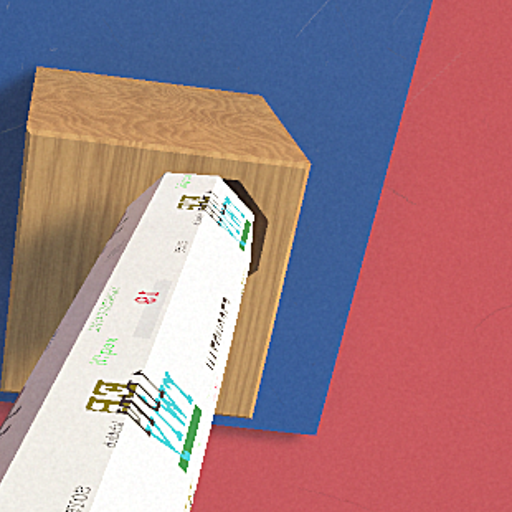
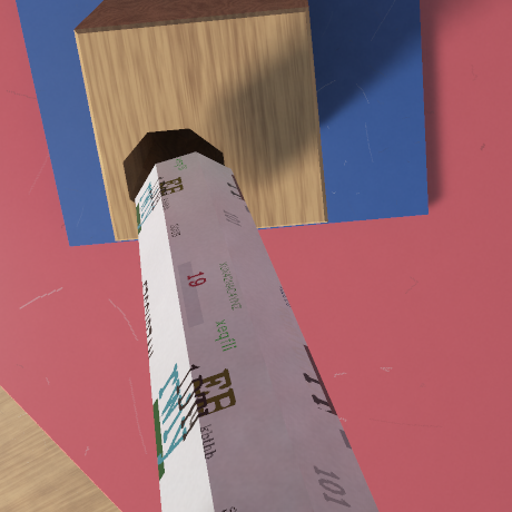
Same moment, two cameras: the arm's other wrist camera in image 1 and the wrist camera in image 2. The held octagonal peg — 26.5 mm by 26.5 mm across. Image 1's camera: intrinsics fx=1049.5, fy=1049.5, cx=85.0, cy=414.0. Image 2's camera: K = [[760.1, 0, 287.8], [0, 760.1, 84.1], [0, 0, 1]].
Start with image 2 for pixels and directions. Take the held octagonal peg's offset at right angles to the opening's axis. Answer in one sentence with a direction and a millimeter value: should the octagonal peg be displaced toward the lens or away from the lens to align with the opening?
It should be displaced 2 mm toward the lens.
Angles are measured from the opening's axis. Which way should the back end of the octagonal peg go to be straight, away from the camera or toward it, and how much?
Away from the camera, 8 degrees.
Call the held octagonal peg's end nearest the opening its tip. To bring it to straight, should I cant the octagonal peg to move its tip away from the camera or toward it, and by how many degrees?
Tip toward the camera, 8°
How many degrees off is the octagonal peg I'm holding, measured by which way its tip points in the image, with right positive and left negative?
-11°
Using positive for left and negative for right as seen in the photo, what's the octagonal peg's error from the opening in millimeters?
-5 mm
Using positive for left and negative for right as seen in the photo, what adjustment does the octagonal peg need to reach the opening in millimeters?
+5 mm
